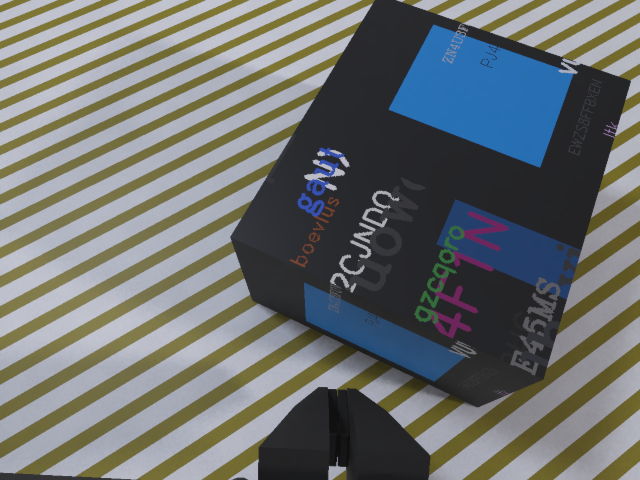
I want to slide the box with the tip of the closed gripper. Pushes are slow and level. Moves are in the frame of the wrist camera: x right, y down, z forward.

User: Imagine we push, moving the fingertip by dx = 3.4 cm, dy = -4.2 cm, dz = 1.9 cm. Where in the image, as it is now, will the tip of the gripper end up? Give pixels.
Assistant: (445, 246)

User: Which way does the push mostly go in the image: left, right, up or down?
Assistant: up

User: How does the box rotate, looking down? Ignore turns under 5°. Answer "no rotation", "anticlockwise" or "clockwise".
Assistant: anticlockwise

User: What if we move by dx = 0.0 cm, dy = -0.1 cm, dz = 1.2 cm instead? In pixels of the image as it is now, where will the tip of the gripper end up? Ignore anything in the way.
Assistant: (335, 387)

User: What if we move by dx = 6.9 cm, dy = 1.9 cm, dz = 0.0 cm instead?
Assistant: (594, 472)
